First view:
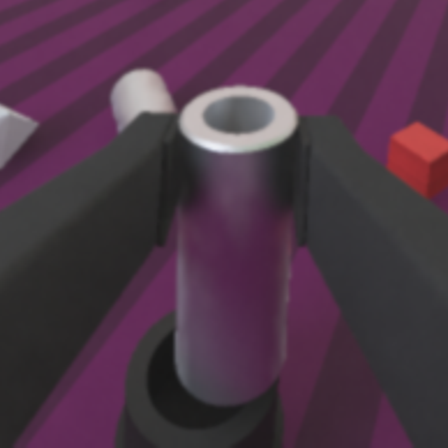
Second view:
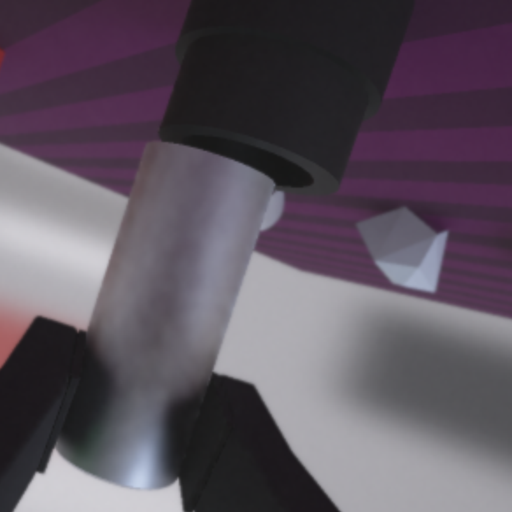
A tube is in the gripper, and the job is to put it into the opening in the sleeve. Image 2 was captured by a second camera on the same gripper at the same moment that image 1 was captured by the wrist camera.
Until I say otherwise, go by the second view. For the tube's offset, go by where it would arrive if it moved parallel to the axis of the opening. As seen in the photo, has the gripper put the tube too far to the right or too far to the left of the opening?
It has put it too far to the left.
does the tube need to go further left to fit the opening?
no
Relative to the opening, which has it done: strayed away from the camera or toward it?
away
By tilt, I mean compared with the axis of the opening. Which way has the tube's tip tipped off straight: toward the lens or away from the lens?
Toward the lens, by 2°.
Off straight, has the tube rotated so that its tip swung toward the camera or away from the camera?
Toward the camera
